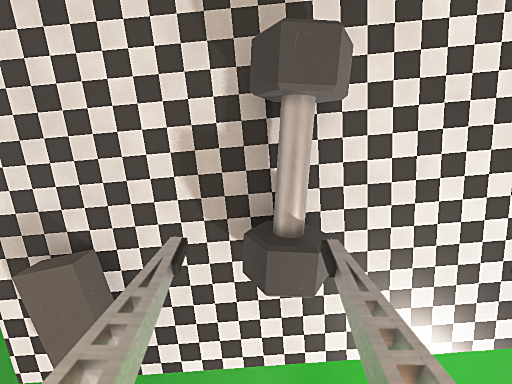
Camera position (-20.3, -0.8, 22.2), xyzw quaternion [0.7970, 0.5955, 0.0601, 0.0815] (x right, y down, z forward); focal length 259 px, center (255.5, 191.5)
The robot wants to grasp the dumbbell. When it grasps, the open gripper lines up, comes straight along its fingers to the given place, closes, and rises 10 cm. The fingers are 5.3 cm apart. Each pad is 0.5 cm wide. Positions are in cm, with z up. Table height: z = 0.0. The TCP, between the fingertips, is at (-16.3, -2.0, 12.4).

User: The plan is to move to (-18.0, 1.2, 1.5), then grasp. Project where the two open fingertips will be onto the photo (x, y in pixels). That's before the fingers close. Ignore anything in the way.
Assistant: (254, 158) and (321, 159)

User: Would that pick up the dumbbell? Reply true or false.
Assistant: true

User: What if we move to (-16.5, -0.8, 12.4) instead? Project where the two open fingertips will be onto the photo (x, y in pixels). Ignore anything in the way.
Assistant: (215, 231) and (349, 233)

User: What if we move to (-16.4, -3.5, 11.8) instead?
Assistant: (159, 245) and (283, 247)
